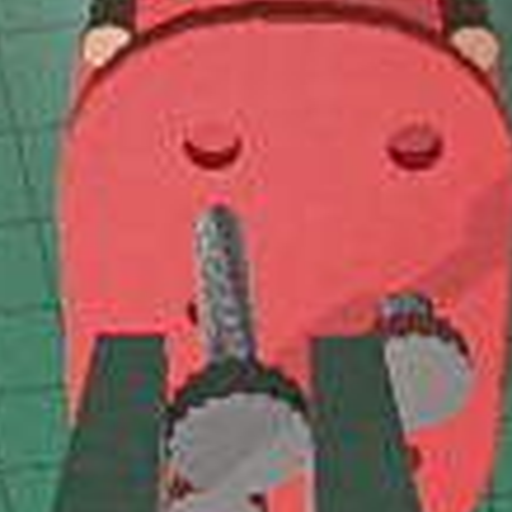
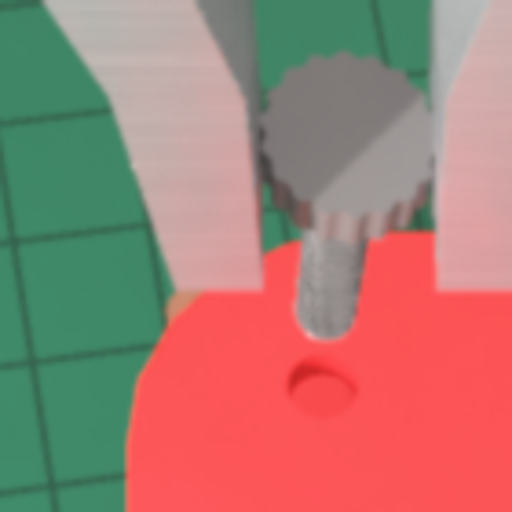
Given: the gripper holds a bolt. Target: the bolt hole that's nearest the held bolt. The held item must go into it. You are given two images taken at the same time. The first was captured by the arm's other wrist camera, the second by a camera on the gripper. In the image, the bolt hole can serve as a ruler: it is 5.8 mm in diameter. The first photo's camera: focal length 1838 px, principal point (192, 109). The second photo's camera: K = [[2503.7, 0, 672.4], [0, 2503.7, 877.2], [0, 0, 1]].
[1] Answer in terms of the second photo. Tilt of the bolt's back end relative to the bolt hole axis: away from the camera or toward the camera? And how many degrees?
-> 5 deg toward

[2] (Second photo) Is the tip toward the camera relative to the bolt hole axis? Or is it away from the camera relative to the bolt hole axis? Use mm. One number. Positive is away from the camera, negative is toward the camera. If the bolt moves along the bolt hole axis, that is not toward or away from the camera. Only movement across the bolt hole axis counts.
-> 0

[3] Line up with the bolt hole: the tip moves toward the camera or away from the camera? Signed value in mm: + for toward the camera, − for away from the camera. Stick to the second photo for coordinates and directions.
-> 0

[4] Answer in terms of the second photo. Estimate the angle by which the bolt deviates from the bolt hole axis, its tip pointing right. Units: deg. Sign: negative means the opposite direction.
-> -4

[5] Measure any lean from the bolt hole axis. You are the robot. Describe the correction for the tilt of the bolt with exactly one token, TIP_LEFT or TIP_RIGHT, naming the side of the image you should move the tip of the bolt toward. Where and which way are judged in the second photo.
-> TIP_RIGHT
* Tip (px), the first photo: (216, 223)
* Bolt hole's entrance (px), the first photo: (212, 146)
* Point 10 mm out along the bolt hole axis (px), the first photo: (211, 202)
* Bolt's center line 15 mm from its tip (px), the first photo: (228, 330)
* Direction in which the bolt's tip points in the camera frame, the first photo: [-0.06, -0.58, 0.82]
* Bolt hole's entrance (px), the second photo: (322, 386)
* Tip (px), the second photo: (325, 313)
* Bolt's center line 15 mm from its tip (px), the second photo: (337, 227)
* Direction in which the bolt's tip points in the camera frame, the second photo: [-0.19, 0.20, 0.96]
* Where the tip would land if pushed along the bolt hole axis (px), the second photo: (329, 389)
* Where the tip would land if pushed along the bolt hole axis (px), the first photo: (218, 149)

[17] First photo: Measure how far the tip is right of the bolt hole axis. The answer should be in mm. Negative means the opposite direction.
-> 1

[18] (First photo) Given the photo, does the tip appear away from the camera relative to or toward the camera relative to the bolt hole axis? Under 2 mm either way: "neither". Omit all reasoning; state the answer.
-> neither

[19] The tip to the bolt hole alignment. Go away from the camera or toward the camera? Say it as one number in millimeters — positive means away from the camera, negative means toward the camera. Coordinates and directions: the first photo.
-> 0
